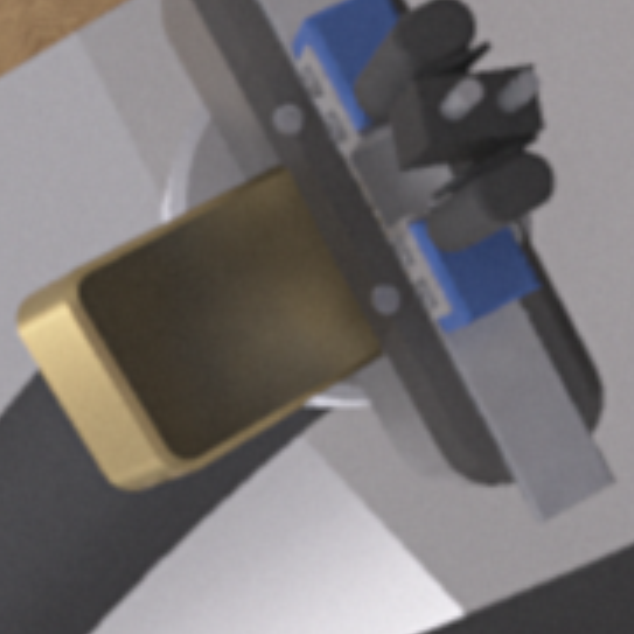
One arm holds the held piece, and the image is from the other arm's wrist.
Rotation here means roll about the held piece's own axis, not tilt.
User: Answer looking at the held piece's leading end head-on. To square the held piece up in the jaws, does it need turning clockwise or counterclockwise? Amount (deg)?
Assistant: 18° counterclockwise
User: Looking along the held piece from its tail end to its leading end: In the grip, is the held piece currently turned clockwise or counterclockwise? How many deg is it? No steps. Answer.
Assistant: 18° counterclockwise
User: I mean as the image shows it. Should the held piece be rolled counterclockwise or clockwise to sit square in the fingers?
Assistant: counterclockwise
